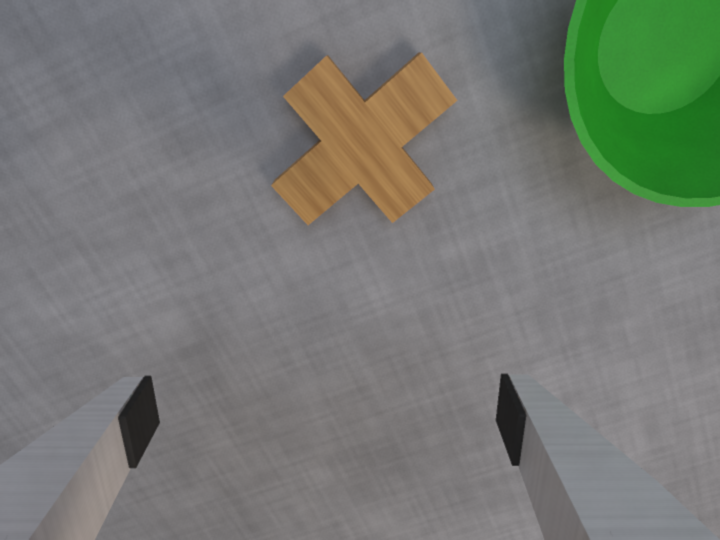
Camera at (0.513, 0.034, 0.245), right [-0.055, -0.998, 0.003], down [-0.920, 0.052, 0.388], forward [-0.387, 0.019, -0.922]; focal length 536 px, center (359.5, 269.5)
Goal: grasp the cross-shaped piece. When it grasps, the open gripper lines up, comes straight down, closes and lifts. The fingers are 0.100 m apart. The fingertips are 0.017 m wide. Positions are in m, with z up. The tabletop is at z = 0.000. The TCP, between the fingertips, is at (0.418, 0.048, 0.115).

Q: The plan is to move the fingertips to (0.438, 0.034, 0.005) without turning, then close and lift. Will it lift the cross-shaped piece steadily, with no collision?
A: No

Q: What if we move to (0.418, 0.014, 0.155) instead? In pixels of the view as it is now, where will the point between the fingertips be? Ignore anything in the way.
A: (470, 499)

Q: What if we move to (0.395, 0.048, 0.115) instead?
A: (333, 460)

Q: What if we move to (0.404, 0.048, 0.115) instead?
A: (330, 436)

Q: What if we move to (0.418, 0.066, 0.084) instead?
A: (280, 346)
